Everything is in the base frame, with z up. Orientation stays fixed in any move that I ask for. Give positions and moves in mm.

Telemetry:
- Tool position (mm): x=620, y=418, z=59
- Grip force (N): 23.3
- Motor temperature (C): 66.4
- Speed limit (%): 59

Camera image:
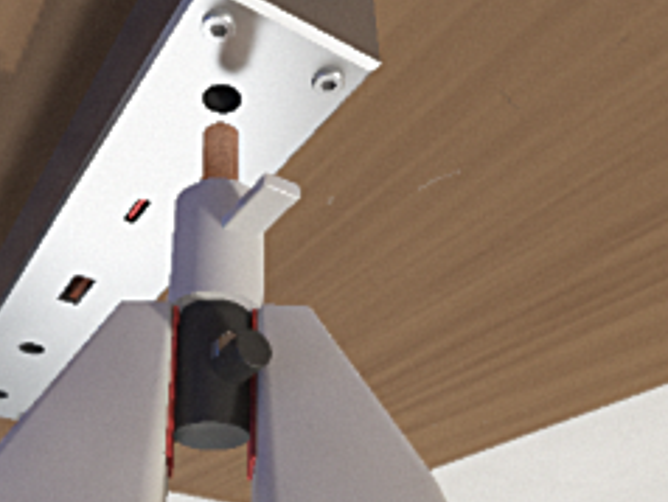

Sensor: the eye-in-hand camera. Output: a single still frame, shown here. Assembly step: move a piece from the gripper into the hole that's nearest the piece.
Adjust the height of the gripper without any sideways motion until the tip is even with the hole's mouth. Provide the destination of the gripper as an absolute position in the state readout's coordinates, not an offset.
x=620, y=418, z=52

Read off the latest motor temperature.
66.4 C

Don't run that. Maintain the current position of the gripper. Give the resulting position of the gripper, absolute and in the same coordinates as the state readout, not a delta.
x=620, y=418, z=59
